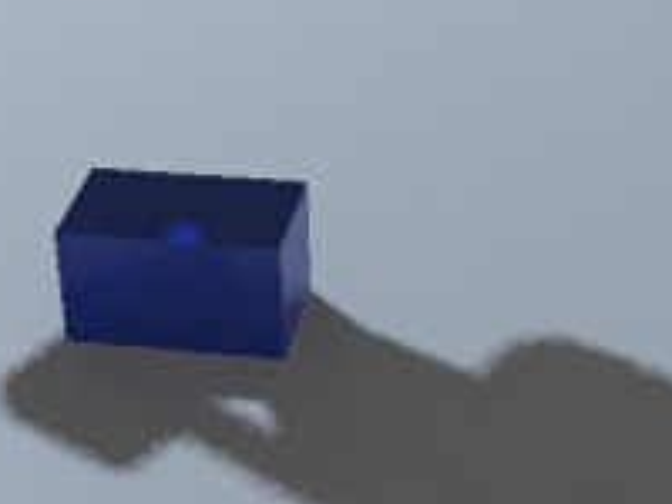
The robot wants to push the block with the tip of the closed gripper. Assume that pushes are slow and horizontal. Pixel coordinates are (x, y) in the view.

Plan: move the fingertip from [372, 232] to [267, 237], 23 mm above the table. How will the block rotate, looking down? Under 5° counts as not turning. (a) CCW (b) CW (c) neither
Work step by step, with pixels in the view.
In the view, it goes mostly left.
The center of mass is at [186, 261]. Projected to the push's height, it's at [184, 240].
The push's line passes through the center of mass.
Pushing left, through the center of mass, slides it with almost no turn.
Answer: c
